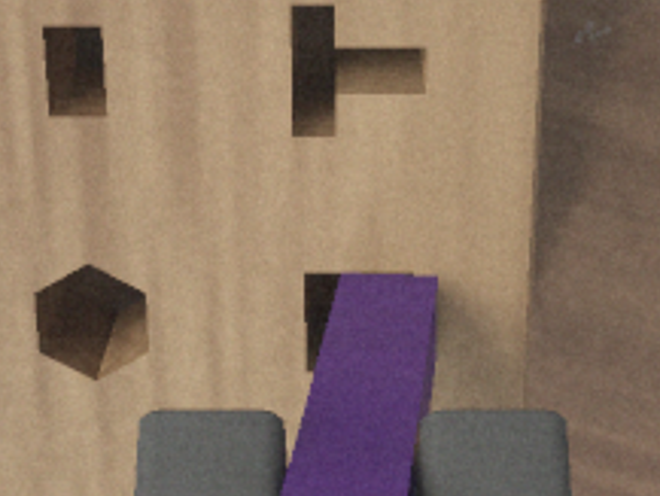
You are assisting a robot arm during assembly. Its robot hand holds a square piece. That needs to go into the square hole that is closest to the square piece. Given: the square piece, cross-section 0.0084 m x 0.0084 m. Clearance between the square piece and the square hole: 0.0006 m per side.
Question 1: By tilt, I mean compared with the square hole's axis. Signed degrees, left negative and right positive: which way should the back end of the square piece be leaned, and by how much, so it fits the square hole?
+5.4°
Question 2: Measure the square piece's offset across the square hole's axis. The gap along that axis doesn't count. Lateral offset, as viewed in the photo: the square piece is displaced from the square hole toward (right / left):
Right
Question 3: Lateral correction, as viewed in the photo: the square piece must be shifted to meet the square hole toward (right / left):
Left
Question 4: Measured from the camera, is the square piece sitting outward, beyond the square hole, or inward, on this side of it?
Inward
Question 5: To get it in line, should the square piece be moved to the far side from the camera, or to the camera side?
To the far side from the camera, 0.8 mm.
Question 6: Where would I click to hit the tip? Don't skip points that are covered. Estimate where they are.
[389, 316]
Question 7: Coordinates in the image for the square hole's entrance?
[358, 323]
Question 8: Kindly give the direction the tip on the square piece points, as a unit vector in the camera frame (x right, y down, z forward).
[0.09, -0.42, 0.90]
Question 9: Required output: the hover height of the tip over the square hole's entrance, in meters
0.0005 m
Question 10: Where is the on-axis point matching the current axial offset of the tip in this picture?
[358, 325]
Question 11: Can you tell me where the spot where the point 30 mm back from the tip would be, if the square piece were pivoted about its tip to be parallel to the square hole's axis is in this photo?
[397, 474]
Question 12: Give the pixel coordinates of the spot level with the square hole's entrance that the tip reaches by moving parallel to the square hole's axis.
[389, 314]
